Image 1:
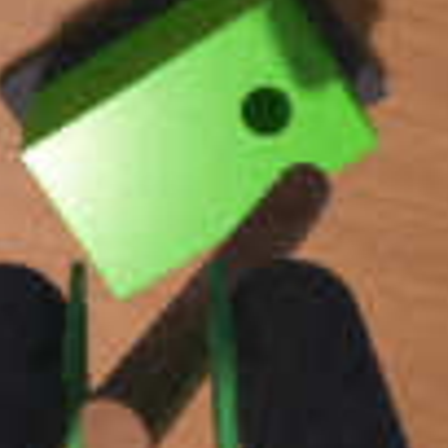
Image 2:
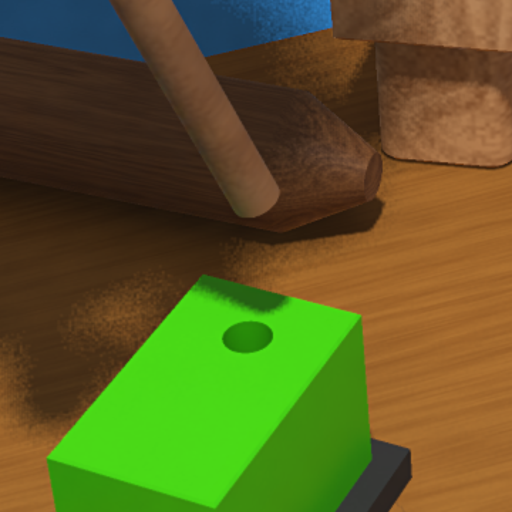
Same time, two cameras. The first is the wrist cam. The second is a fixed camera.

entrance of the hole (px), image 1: (266, 111)
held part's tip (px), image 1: (304, 189)
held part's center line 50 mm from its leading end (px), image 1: (192, 333)
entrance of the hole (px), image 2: (247, 337)
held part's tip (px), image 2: (256, 199)
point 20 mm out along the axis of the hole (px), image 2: (236, 230)
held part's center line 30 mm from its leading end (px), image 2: (169, 50)
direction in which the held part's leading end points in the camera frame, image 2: [0.37, 0.65, 0.66]
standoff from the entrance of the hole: 25.8 mm
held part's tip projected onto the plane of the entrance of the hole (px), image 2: (270, 338)
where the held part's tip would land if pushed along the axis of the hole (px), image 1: (284, 127)
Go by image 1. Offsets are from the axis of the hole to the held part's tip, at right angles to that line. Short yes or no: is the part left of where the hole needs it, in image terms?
No
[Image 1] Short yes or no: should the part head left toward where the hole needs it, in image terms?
Yes
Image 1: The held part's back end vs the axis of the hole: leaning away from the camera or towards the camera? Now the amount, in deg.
towards, 9°
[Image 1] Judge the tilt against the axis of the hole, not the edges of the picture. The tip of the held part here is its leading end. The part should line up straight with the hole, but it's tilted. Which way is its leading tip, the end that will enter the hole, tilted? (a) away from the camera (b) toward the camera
a
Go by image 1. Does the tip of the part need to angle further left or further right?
Further left
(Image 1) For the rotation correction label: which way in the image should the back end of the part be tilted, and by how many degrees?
Right, 18°
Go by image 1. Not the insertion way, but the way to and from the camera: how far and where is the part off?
3.1 mm too far from the camera
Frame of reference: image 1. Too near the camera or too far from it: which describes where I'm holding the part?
Too far from it.
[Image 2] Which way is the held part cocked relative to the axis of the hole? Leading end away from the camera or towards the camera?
away
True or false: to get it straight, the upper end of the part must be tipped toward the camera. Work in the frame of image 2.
False
